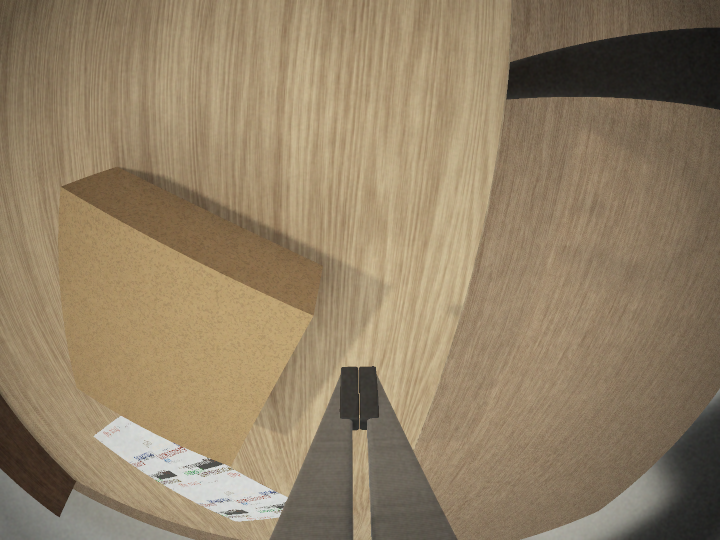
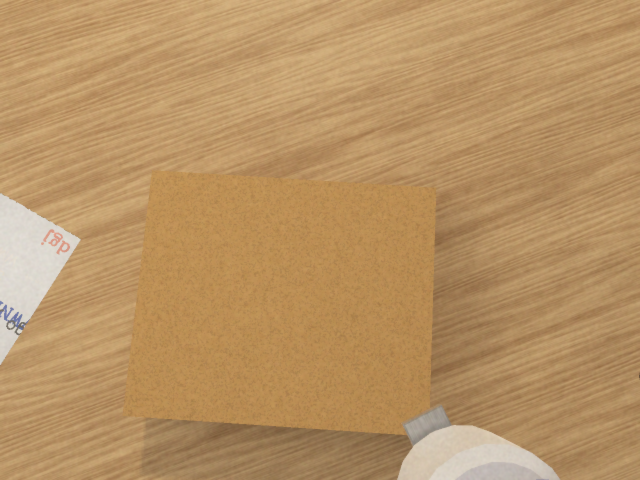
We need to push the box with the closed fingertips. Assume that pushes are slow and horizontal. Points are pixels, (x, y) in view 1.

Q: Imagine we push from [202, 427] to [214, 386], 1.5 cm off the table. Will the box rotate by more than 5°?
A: Yes.
